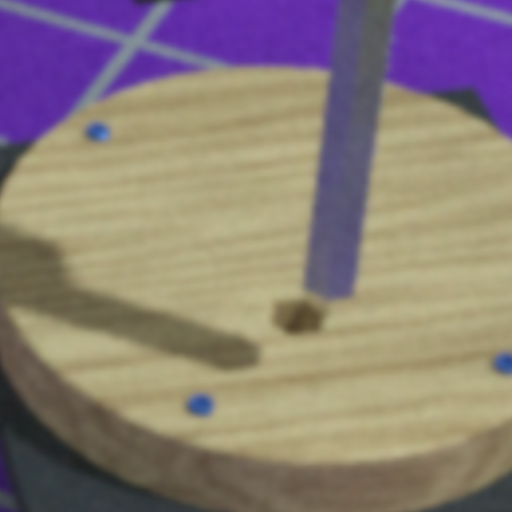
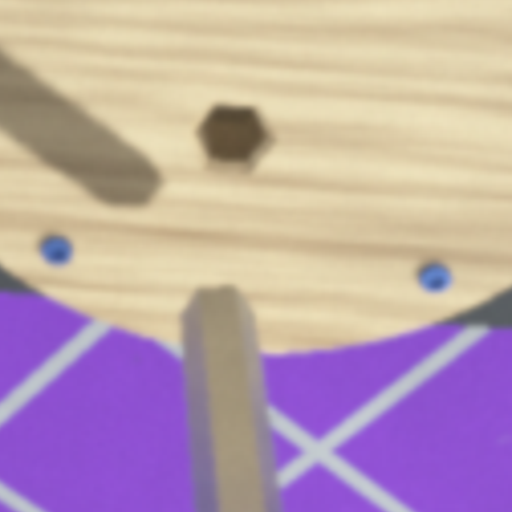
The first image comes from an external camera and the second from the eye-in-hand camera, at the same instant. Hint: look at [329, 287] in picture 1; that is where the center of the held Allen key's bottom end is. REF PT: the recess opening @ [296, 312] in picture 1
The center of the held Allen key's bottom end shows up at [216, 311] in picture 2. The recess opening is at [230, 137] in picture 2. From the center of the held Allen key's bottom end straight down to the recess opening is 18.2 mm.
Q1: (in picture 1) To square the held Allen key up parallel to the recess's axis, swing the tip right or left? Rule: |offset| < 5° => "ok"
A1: ok
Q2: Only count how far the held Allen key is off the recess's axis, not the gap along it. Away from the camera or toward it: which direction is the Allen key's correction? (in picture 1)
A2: Away from the camera.
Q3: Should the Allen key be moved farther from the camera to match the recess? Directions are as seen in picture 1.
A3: Yes
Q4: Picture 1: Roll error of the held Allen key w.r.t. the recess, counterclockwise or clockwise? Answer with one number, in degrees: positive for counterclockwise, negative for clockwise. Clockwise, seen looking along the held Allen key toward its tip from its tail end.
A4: 5
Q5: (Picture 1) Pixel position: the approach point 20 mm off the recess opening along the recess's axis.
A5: [307, 220]
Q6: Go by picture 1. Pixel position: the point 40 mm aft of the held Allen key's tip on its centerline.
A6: [358, 69]
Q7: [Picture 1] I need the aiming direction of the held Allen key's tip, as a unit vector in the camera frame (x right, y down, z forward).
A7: [-0.01, 0.82, 0.58]
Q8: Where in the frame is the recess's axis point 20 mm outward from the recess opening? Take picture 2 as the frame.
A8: [233, 224]
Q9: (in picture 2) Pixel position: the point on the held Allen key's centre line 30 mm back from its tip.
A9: [232, 452]
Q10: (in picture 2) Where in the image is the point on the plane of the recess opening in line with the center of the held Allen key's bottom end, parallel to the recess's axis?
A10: [215, 230]
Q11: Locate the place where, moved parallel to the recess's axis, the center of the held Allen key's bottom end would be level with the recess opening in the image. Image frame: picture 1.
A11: [318, 371]
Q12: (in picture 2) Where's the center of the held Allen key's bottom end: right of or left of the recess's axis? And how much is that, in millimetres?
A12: left, 2.2 mm
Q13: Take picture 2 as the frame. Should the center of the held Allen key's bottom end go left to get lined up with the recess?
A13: no
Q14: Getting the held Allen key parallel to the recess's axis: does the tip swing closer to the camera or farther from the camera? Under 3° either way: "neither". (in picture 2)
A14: closer
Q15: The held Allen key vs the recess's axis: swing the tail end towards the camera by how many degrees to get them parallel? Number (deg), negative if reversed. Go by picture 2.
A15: -5
